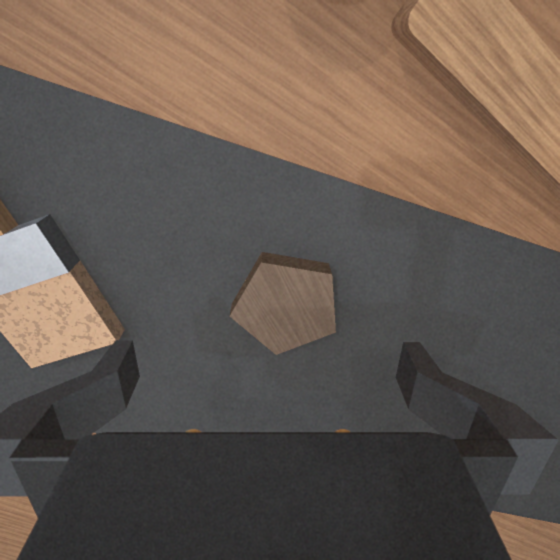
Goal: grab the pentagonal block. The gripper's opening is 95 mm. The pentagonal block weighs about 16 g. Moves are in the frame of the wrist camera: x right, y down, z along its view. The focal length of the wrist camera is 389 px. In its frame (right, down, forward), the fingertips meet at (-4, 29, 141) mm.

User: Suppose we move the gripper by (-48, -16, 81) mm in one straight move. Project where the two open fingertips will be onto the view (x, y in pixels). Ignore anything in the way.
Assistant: (103, 302) and (271, 304)

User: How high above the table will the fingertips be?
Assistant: -10 mm

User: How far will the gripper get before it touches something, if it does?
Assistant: About 69 mm

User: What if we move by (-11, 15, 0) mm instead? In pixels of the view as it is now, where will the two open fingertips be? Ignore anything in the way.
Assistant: (106, 400) and (369, 400)

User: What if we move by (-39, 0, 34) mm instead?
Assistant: (77, 343) and (290, 344)

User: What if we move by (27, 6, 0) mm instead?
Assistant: (210, 376) and (472, 377)

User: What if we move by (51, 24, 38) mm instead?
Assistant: (279, 394) and (484, 395)

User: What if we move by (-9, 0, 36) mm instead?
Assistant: (144, 343) and (354, 344)

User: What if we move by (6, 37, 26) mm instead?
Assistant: (173, 433) and (395, 433)

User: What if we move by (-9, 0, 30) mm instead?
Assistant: (140, 345) and (357, 346)
